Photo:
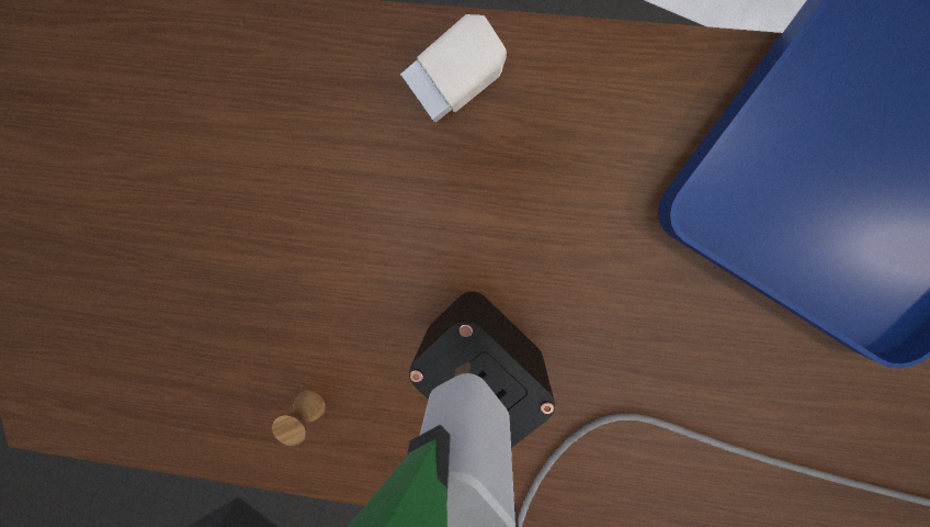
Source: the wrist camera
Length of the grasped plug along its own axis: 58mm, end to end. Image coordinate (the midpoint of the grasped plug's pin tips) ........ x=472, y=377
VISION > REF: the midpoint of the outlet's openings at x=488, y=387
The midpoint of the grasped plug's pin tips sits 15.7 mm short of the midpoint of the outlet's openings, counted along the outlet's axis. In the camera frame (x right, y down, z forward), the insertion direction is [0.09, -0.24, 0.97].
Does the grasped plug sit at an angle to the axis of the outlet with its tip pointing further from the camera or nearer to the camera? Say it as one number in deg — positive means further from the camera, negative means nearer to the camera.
-5.8
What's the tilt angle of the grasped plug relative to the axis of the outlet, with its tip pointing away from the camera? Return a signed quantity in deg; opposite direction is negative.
-5.8
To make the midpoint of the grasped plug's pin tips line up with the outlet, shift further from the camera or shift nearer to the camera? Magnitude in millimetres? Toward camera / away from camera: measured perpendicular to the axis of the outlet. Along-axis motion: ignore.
Further, 13.7 mm
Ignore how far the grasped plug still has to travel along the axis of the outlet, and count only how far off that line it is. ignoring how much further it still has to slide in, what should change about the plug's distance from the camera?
make it farther
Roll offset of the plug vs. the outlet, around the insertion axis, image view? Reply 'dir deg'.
cw 11.3
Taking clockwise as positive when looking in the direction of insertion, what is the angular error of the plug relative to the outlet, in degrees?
11.3°
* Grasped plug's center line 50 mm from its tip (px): x=461, y=491
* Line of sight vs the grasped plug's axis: 37.1°
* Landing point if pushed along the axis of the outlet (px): x=474, y=358
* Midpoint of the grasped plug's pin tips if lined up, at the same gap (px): x=488, y=408
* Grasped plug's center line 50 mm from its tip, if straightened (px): x=459, y=476
